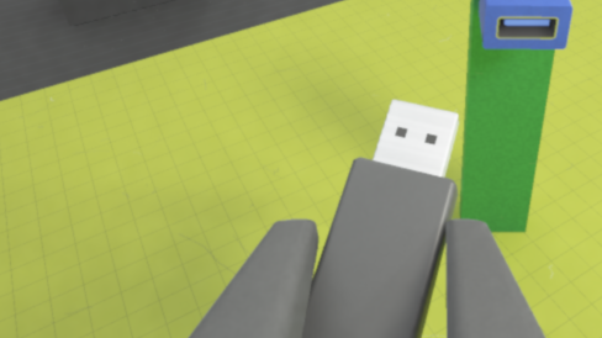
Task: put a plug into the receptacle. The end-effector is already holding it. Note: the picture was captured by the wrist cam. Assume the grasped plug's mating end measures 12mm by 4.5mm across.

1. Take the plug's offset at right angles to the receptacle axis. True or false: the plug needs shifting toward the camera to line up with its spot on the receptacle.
False
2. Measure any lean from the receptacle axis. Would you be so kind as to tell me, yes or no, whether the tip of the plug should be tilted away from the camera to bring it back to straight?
Yes
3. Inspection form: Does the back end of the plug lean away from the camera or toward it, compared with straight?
The back end leans 25° away from the camera.
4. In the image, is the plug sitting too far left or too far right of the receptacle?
Left
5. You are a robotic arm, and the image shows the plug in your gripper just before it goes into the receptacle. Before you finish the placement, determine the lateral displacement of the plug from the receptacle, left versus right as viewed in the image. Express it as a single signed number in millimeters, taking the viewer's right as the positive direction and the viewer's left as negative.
-21.3 mm
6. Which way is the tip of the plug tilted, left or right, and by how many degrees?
Right, 19 degrees
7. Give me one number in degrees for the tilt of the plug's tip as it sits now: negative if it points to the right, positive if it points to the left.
-19°
